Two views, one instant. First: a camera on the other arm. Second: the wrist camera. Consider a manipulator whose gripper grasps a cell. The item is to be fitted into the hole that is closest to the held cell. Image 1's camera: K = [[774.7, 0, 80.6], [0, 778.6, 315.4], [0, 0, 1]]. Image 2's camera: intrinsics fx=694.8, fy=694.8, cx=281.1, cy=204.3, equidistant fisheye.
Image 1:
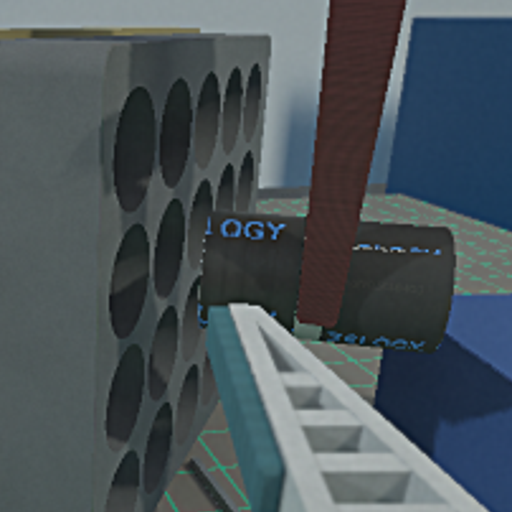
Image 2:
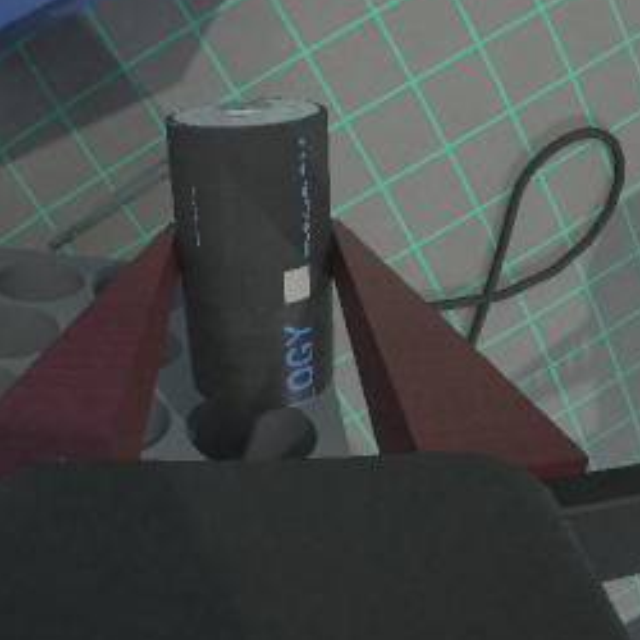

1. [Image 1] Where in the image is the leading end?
(205, 269)
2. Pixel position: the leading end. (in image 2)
(263, 372)
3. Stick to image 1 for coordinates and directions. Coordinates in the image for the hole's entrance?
(130, 281)
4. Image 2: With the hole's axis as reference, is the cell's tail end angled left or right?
left
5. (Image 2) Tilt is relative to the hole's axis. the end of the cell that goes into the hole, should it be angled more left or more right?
left
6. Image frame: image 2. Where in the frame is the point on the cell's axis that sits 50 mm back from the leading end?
(249, 163)
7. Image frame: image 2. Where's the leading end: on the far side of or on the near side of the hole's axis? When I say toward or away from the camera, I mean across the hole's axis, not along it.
near side
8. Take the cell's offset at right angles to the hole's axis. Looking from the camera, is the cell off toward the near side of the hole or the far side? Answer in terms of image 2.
Near side
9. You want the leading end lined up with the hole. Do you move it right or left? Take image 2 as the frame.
left
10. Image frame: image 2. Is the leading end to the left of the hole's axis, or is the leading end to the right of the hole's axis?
right
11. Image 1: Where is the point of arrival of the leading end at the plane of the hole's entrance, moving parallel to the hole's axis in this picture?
(131, 259)
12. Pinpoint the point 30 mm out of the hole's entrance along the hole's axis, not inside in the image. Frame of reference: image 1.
(231, 296)
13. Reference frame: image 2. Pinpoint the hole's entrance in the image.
(251, 429)
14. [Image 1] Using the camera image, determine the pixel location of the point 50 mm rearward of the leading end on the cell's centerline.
(394, 286)
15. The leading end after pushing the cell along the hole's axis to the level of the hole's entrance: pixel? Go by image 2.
(254, 446)
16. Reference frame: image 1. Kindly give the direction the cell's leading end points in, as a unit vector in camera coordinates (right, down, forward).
[-0.97, -0.11, 0.22]
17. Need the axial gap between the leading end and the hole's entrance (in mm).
21.9 mm
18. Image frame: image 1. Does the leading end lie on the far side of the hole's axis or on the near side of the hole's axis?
near side
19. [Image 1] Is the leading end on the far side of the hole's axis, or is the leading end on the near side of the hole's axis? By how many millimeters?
near side, 2.7 mm
